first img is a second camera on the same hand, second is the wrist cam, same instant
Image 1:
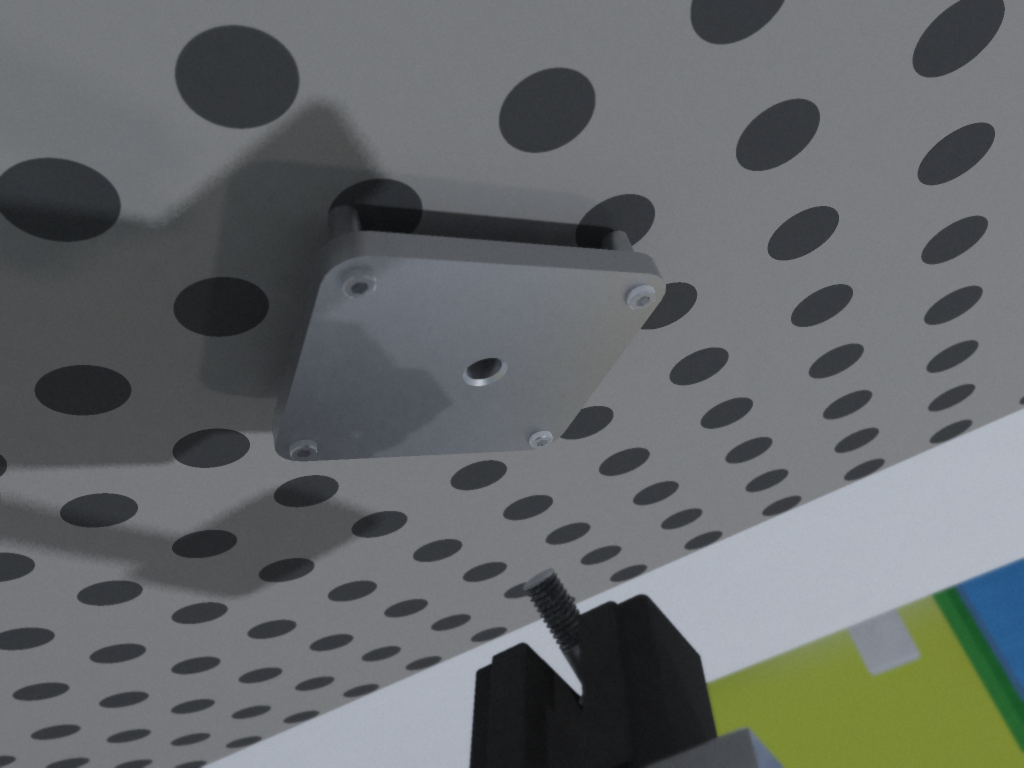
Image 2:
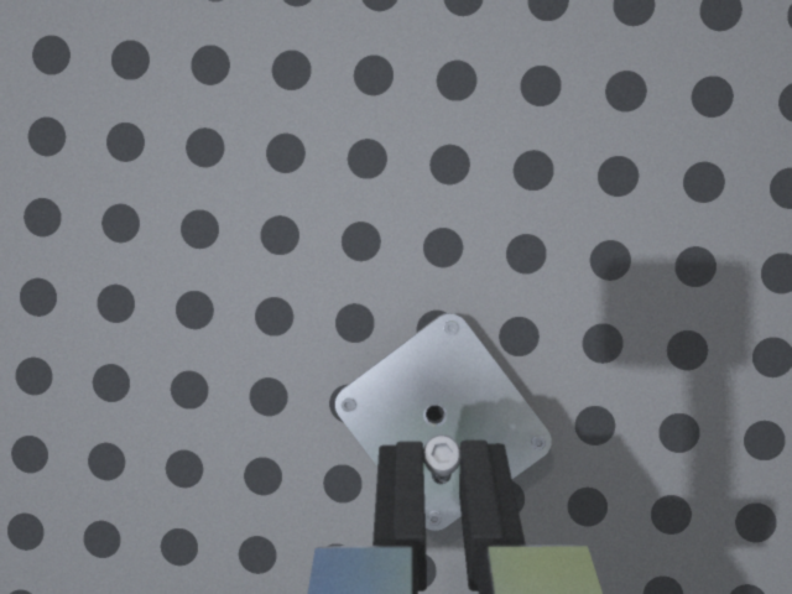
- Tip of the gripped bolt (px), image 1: (537, 577)
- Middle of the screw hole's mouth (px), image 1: (485, 372)
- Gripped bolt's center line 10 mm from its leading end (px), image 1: (571, 632)
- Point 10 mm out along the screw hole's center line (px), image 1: (499, 415)
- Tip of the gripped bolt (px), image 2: (441, 473)
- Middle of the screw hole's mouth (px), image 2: (435, 415)
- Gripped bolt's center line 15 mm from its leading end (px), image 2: (441, 461)
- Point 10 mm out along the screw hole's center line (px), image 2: (436, 422)
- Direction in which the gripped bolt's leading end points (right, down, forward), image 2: [0.07, 0.51, 0.86]
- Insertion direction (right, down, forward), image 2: [0.04, -0.03, 1.00]
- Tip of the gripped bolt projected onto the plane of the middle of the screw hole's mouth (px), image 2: (435, 429)
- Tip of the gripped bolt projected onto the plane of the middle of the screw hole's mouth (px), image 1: (470, 361)
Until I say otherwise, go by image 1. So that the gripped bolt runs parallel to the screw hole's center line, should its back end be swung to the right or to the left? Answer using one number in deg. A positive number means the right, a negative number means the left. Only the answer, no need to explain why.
-14
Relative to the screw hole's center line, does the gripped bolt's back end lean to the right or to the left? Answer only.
Right
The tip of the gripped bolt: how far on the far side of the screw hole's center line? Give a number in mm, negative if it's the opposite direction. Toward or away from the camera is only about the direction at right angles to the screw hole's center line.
-5
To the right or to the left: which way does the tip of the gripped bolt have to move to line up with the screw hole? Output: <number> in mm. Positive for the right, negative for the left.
2
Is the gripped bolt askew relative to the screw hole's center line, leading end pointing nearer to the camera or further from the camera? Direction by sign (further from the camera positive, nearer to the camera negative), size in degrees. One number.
-30
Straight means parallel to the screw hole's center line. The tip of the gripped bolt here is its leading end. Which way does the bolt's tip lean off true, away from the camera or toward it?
Toward
